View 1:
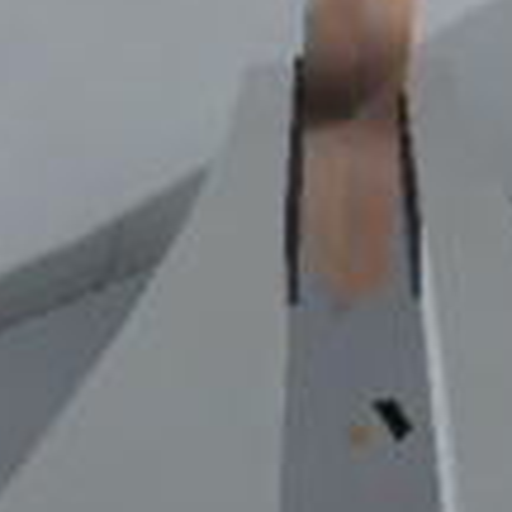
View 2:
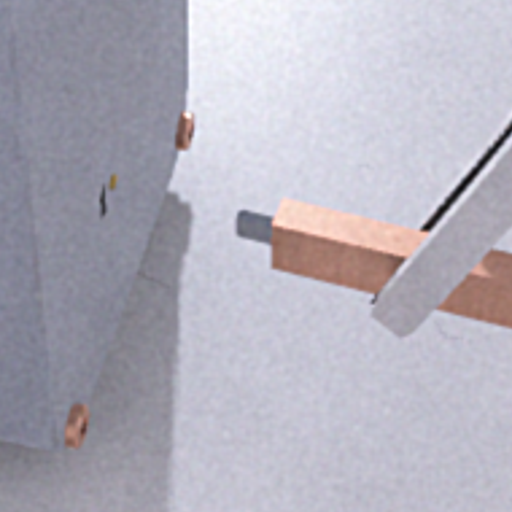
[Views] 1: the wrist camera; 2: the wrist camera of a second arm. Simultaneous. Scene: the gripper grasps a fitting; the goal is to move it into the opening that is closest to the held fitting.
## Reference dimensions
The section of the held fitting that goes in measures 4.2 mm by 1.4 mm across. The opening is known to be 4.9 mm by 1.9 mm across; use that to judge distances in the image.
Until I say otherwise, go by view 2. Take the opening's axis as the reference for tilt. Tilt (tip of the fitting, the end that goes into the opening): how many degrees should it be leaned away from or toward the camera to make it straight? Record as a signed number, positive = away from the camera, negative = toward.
-4°
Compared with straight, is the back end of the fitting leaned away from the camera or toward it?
Toward the camera
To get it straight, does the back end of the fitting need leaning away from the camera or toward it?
Away from the camera
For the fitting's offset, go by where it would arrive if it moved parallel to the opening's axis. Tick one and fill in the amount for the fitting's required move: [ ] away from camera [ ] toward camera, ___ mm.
Toward camera, 5.3 mm
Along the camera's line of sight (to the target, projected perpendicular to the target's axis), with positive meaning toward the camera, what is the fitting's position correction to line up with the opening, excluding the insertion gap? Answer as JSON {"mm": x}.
{"mm": 5.3}
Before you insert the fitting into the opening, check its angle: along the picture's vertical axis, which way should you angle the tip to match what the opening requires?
Down
